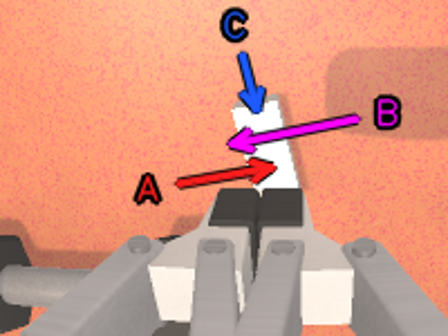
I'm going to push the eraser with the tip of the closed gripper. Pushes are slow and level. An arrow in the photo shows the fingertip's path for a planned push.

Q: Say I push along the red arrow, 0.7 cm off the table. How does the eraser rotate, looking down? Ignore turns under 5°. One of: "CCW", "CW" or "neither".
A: CCW
